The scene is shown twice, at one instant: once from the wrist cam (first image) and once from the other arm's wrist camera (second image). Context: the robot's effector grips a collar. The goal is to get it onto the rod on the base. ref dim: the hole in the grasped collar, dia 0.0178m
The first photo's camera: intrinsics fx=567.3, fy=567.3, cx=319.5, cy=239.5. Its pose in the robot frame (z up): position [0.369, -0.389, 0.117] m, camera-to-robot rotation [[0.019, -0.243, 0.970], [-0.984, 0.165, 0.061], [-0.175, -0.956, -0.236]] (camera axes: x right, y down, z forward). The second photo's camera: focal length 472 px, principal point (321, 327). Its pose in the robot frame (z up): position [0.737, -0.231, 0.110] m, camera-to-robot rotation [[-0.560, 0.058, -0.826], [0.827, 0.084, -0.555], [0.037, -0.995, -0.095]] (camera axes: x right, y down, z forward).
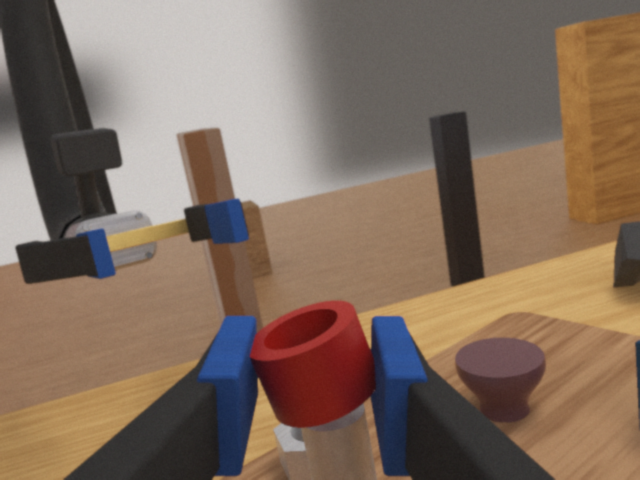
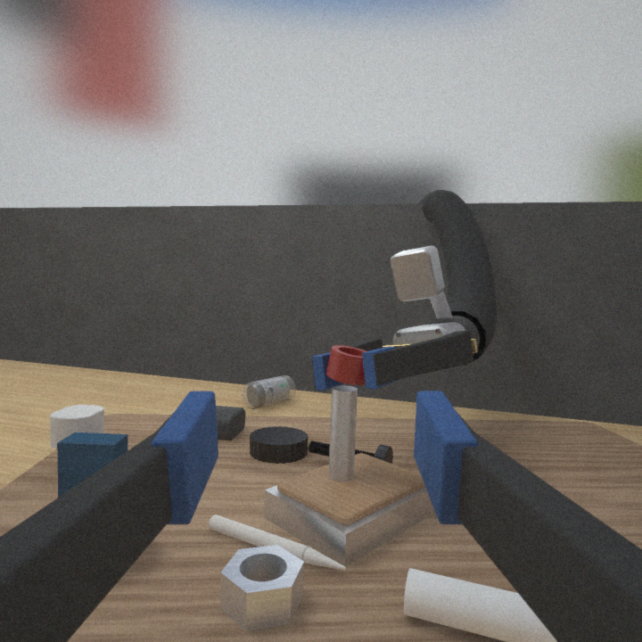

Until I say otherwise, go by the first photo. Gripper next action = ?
Swing the collar's upper end 10° to the right, pivoting on its bottom. Move the collar 1.9 mm away from the viewer. Then guide it straight on.

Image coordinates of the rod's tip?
(331, 411)

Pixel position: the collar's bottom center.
(326, 392)

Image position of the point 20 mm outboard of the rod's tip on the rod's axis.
(316, 334)

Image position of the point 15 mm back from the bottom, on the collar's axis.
(303, 336)

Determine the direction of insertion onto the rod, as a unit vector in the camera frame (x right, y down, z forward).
[0.17, 0.96, 0.24]

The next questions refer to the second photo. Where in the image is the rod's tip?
(344, 388)

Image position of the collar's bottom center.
(346, 378)

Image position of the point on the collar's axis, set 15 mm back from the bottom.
(351, 354)

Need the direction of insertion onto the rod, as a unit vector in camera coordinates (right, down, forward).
[-0.04, 0.99, 0.10]

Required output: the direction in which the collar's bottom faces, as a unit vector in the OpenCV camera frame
[-0.19, 0.96, 0.18]

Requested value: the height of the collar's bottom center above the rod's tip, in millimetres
6.3 mm

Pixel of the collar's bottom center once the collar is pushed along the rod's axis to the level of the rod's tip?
(346, 388)

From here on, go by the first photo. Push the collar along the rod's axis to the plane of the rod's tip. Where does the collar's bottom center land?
(331, 416)

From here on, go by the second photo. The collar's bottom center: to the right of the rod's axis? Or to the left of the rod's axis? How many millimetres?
right, 1.0 mm

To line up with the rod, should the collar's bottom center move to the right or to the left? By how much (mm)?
left, 1.0 mm
